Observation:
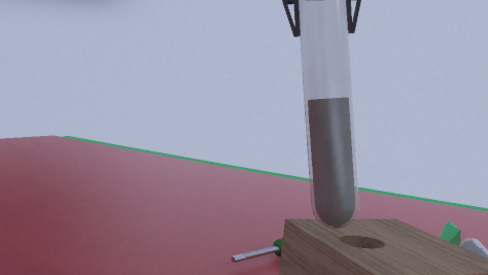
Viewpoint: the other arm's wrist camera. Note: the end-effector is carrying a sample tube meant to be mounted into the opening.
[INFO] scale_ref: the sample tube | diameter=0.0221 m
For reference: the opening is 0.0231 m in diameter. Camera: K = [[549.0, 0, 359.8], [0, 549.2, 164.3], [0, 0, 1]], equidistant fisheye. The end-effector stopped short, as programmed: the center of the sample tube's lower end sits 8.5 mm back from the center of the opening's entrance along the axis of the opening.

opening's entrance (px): [361, 241]
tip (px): [336, 227]
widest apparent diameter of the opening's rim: 47 px
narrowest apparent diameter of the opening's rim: 12 px
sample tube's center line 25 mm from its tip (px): [333, 174]
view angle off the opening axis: 76 deg
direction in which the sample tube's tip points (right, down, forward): [0.06, 0.99, 0.11]
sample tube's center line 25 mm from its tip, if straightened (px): [343, 174]
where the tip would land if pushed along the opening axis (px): [334, 245]

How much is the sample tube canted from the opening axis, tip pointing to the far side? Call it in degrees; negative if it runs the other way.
0

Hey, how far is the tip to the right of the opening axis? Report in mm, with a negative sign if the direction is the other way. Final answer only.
-13

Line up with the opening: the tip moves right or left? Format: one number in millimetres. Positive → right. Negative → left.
13

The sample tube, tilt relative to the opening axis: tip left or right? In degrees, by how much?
11 deg right

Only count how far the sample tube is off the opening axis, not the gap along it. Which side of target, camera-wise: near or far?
Near.

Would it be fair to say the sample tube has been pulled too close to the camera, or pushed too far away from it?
pulled
